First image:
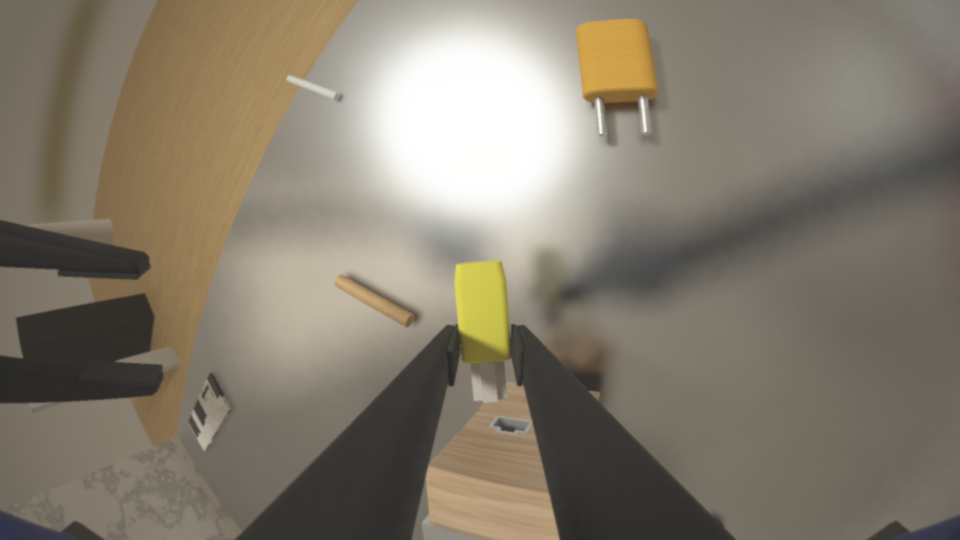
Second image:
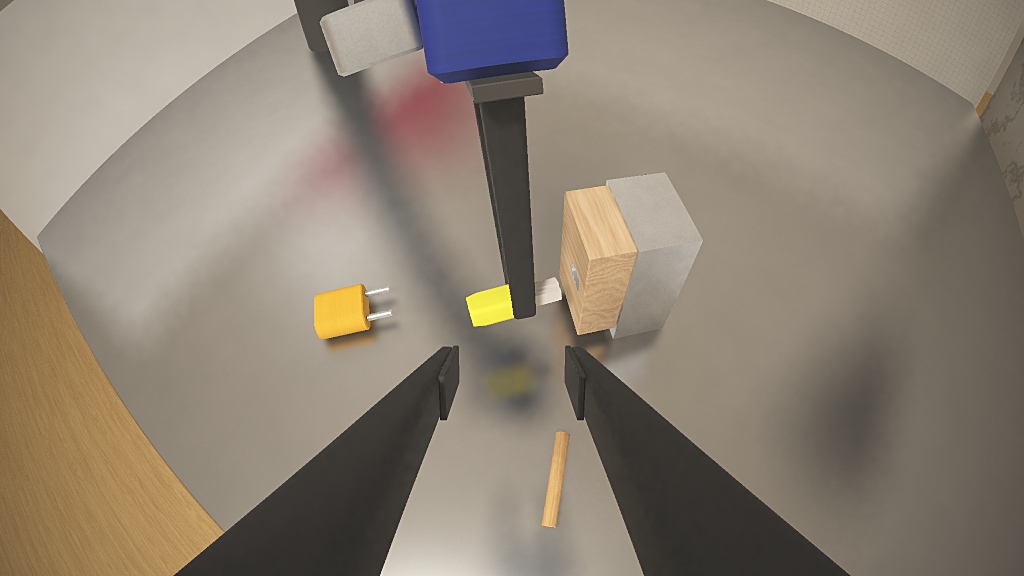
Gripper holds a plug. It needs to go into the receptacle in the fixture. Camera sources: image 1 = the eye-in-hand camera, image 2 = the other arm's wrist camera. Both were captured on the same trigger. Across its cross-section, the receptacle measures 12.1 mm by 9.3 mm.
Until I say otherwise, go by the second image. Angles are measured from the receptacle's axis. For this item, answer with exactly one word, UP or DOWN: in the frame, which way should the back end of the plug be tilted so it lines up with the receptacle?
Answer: UP
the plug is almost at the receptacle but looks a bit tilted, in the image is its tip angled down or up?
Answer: its tip is angled up.
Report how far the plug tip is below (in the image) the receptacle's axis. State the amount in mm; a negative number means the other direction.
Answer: 4.6
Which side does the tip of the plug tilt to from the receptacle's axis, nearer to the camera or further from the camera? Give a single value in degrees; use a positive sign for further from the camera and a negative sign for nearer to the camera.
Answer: 3
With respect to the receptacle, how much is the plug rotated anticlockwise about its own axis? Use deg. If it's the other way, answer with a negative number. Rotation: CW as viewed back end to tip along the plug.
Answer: 21
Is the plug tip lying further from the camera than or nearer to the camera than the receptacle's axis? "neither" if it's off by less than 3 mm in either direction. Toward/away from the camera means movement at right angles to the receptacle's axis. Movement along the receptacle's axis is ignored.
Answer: nearer
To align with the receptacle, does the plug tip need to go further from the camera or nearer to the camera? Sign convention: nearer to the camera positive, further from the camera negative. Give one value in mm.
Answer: -6.2
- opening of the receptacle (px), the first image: (511, 424)
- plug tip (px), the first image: (490, 396)
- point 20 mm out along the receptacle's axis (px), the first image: (512, 375)
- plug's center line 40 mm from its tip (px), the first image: (481, 286)
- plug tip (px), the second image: (558, 288)
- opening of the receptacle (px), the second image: (575, 276)
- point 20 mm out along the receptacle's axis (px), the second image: (539, 282)
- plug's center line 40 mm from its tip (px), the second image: (484, 308)
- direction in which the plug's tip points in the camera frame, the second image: [0.96, -0.26, 0.12]
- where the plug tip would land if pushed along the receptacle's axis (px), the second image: (579, 284)
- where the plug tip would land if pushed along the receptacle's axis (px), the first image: (490, 424)
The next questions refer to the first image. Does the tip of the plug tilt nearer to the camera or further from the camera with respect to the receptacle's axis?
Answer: nearer
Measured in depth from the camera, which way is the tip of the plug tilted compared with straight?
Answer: Toward the camera
